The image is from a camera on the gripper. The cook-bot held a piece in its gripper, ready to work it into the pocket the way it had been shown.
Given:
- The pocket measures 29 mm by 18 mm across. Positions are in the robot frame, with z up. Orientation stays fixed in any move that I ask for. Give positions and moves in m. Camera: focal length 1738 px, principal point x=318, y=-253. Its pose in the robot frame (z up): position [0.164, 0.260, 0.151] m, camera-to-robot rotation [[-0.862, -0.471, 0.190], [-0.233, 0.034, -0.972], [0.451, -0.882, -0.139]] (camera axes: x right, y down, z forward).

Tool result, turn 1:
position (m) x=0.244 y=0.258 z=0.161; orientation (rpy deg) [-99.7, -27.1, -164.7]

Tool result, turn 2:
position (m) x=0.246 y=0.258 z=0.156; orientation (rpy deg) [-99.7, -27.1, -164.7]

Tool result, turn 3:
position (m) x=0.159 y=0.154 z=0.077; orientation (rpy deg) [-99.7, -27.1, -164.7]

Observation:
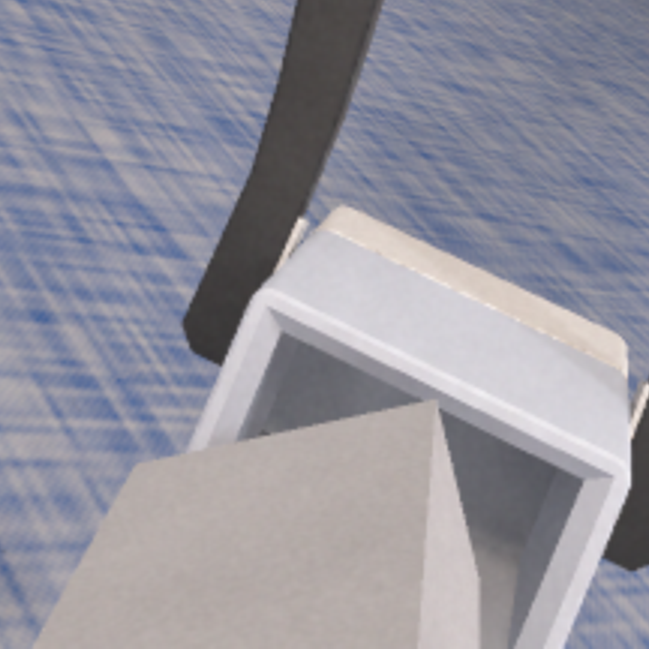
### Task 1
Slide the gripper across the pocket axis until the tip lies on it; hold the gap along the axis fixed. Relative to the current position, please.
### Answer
x=-0.006 y=0.000 z=0.002

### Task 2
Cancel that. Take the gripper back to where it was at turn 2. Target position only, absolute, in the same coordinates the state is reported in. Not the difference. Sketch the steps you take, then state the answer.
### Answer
Now at x=0.159 y=0.154 z=0.077
Move by x=0.087 y=0.104 z=0.079
x: 0.159 + 0.087 = 0.246
y: 0.154 + 0.104 = 0.258
z: 0.077 + 0.079 = 0.156
=> x=0.246 y=0.258 z=0.156

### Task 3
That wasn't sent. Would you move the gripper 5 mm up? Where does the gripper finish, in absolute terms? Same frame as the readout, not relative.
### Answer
x=0.159 y=0.154 z=0.082
